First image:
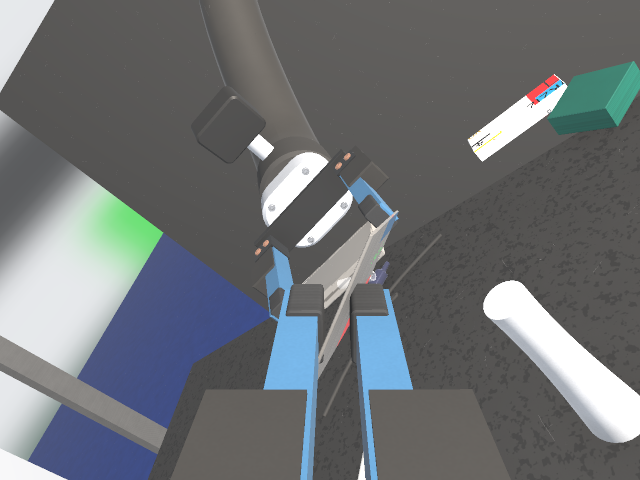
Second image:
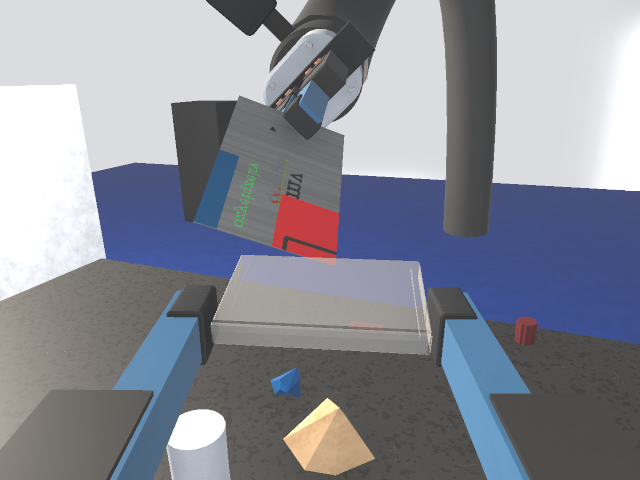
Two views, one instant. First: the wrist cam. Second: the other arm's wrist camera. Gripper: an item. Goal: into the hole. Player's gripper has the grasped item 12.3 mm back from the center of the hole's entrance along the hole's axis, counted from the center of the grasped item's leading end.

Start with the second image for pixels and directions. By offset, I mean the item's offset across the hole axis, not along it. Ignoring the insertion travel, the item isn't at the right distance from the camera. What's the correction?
Bring it closer to the camera.
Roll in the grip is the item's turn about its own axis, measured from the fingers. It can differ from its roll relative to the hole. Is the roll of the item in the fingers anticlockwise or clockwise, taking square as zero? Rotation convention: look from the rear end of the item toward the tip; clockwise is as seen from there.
clockwise
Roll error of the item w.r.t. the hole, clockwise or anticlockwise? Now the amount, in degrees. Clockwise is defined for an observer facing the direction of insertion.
anticlockwise, 23 degrees
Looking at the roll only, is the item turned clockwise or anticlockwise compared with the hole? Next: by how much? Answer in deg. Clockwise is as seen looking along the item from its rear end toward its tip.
anticlockwise, 23 degrees
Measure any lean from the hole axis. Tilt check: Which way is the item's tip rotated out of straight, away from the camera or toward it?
The tip is rotated 16° away from the camera.
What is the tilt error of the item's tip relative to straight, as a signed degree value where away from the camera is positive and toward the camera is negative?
+16°
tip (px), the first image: (372, 269)
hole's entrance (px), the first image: (333, 292)
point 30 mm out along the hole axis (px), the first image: (333, 325)
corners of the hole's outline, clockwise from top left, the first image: (294, 327), (373, 253), (375, 255), (296, 329)
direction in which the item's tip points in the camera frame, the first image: [0.23, -0.13, 0.97]
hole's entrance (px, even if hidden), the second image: (329, 265)
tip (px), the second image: (266, 244)
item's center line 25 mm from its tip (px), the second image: (275, 199)
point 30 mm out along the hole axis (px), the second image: (334, 224)
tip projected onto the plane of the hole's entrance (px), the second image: (260, 262)
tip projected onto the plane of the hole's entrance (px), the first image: (370, 258)
